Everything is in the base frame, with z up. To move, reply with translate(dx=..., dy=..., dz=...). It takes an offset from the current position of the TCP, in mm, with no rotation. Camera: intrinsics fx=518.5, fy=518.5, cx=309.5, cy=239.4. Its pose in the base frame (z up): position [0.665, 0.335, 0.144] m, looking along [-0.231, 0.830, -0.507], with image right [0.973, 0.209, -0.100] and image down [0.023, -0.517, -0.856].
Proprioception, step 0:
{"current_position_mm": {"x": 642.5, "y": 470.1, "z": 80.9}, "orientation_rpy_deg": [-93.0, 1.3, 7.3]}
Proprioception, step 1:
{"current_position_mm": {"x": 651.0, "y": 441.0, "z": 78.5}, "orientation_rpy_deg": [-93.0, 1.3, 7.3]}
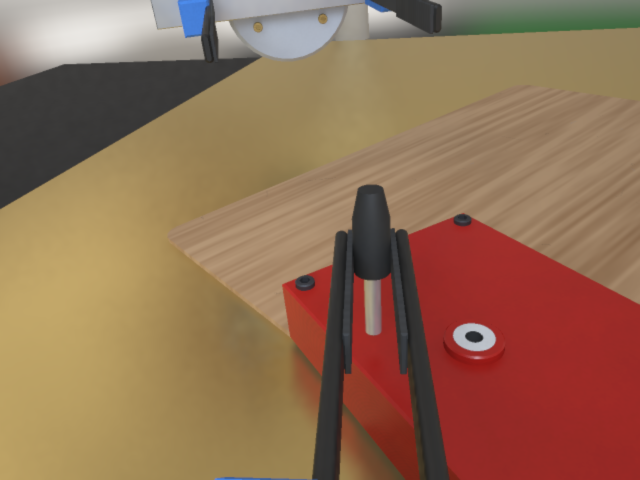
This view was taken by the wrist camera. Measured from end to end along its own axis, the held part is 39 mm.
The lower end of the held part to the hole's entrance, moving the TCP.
translate(dx=24.5, dy=3.5, dz=-2.5)
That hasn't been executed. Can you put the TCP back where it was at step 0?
translate(dx=-8.5, dy=29.1, dz=2.4)
